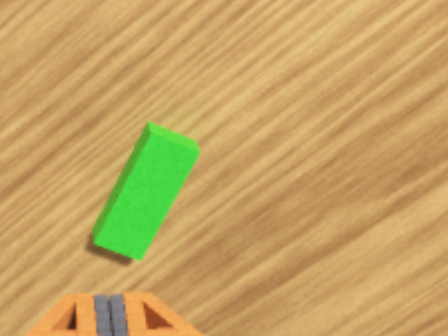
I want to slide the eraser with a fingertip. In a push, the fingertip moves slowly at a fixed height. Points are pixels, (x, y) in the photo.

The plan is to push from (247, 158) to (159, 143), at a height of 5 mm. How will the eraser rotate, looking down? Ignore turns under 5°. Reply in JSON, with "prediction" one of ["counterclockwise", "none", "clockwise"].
{"prediction": "counterclockwise"}
